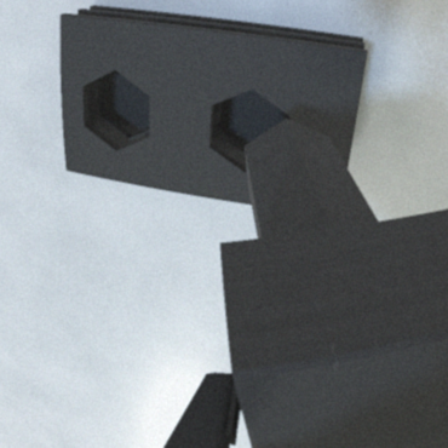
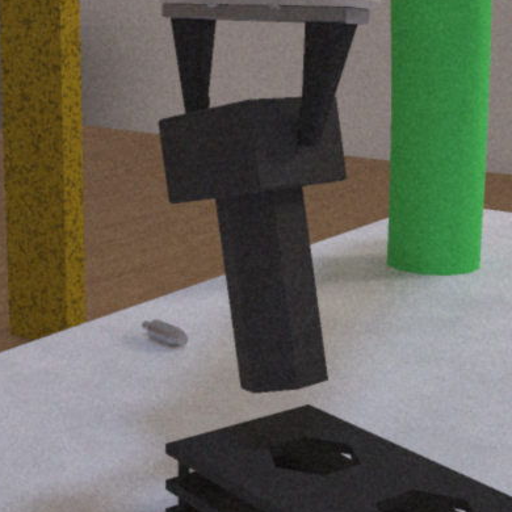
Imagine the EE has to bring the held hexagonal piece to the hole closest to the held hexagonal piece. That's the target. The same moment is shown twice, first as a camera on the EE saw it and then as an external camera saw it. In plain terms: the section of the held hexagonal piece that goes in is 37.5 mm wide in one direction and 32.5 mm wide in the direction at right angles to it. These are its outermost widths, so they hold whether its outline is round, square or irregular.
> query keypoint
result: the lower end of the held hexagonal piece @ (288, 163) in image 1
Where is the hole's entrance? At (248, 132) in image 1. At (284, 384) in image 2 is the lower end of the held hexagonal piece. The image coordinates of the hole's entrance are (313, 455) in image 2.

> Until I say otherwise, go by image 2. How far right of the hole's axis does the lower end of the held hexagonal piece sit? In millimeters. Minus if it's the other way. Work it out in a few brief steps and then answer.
Tip at (284, 384), hole at (313, 455)
Gap along the axis ≈ 24.8 mm
Pushed straight in, it lands at (282, 439)
Its miss has a component of 31.3 px left
Scale that way ≈ 2.42 px/mm
Offset = 31.3 / 2.42 = 12.9 mm
=> -12.9
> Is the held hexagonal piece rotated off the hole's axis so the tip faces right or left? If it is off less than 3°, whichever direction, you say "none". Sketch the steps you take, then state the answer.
Tip at (284, 384)
50 mm back along its center line: (268, 265)
If it were straight, that would be at (286, 267)
The difference has a component of 19.4 px left
At about 2.44 px/mm, that's 19.4 / 2.44 = 8.0 mm
Its back end leans asin(8.0 / 50) = 9° that way, so its tip points right
=> right
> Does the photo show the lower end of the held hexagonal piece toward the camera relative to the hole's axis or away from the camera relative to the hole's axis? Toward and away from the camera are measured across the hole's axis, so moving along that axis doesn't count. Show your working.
Image 2: tip at (284, 384), hole at (313, 455)
Image 1: tip at (288, 163), hole at (248, 132)
Let g be the gap along the axis, d the offset away from image 2's camera, and s the offset to the right in image 2
s ≈ -12.9 mm
In image 2 it looks 28.6 mm out along the axis: 0.92 g + 0.4 d + 0.01 s = 28.6
In image 1 it looks 18.9 mm across the axis (right is positive): 0.92 d - 0.39 s = 18.9
Solving: g = 24.7 mm, d = 15.1 mm
=> away
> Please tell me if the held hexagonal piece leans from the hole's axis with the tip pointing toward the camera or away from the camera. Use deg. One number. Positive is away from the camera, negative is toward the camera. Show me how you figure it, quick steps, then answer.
If it were straight, the held hexagonal piece would be seen about 70° from end-on
It's seen about 81° from end-on
Its back end leans 81 - 70 = 11° away from the camera, so its tip points toward the camera
=> -11
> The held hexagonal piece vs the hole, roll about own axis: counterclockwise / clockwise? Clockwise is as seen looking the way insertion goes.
counterclockwise
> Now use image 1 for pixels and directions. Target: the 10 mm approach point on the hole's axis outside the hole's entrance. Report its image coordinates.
(244, 141)
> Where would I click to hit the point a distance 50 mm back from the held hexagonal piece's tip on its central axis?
(315, 239)
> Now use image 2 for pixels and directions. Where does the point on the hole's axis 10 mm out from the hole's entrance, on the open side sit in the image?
(314, 432)
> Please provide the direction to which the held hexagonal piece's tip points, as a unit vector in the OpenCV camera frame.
[0.14, 0.99, 0.03]
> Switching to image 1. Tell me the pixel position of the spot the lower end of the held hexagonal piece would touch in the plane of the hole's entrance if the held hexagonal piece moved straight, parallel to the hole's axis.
(293, 138)
